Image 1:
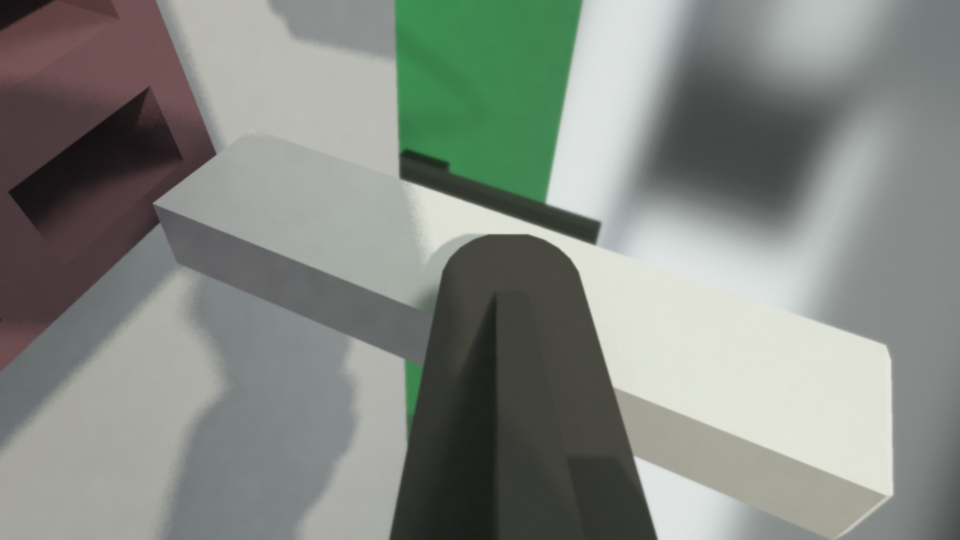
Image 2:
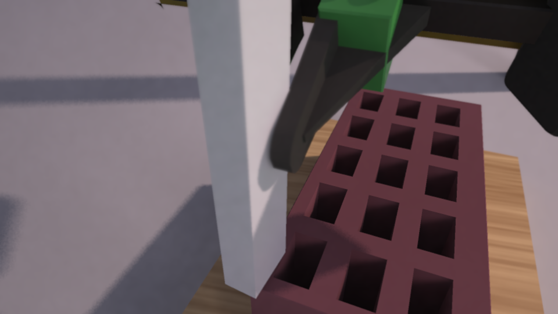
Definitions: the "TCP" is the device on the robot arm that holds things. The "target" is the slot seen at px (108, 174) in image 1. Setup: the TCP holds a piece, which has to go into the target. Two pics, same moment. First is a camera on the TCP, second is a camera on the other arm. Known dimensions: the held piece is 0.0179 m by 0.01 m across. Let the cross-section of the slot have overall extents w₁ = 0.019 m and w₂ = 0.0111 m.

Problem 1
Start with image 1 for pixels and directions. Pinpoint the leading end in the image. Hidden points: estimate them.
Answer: [209, 191]
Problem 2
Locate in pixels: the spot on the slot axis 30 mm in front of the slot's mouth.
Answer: [339, 262]
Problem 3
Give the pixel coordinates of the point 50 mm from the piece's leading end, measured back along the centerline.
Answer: [563, 326]
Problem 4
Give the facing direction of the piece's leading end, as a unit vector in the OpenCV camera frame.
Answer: [-0.91, -0.34, 0.25]
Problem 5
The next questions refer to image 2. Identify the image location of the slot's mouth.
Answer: [301, 258]
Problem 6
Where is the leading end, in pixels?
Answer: [256, 269]
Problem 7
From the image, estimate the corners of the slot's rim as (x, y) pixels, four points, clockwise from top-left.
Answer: [295, 231], [327, 241], [308, 289], [273, 277]
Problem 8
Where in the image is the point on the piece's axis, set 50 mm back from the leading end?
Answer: [249, 125]
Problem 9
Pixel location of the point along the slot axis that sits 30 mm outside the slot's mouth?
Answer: [305, 185]
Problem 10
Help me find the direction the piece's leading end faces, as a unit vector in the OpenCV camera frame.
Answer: [0.00, 0.80, 0.60]
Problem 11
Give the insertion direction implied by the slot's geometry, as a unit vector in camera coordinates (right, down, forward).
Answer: [0.00, 0.80, 0.60]
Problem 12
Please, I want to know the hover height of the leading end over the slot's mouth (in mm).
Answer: 1.7 mm
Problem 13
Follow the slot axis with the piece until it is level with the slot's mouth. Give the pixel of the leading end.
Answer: [256, 272]
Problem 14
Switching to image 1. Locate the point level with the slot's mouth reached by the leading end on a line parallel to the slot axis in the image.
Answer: [199, 187]
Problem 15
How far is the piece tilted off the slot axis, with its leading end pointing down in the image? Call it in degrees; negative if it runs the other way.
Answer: 0
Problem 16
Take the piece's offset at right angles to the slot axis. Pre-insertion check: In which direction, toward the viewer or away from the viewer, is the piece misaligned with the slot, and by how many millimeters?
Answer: Away from the viewer, 14.4 mm
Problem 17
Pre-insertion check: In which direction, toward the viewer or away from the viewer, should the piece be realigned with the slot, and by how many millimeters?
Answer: Toward the viewer, 14.4 mm
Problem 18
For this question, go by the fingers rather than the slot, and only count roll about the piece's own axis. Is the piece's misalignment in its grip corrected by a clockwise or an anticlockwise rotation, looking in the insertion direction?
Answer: Anticlockwise
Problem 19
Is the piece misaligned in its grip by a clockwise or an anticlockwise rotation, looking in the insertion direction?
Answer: Clockwise
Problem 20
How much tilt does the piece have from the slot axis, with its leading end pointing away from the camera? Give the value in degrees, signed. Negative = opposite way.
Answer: 0
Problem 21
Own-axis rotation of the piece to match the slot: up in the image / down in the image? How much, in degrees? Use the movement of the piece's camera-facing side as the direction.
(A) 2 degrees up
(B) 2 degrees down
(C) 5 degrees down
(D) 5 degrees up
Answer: C
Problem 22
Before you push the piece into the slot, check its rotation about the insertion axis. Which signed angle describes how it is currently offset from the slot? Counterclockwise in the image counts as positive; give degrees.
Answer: -5°
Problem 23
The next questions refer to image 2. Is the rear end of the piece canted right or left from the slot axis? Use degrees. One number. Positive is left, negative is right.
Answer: 0
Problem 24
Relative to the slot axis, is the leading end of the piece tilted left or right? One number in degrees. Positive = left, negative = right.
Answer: 0
